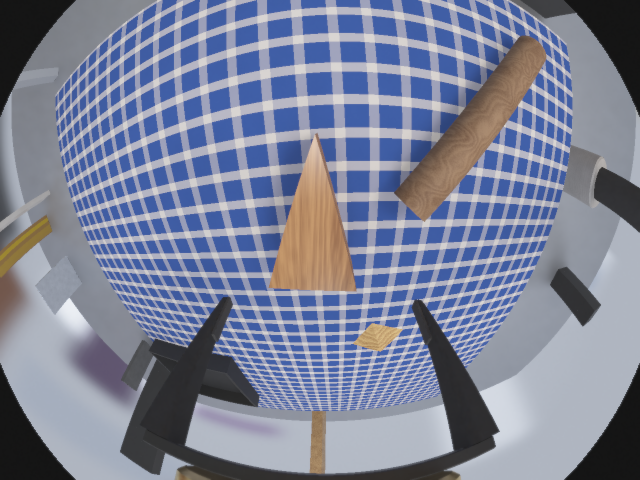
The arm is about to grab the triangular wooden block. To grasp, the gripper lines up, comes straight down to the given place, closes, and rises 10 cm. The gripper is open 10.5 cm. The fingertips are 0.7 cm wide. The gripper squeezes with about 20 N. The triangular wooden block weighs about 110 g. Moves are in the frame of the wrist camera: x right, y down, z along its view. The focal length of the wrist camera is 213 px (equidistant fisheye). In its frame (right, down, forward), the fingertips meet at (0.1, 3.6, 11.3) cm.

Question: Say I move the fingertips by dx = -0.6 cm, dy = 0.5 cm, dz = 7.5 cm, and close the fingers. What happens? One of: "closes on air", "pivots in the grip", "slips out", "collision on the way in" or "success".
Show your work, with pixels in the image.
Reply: Open fingertips: (257, 284) and (372, 286)
Their height above the table: 2.6 cm
Way in: clear.
Between the pads: nothing. They close 0.7 cm to the side of it.
Answer: closes on air
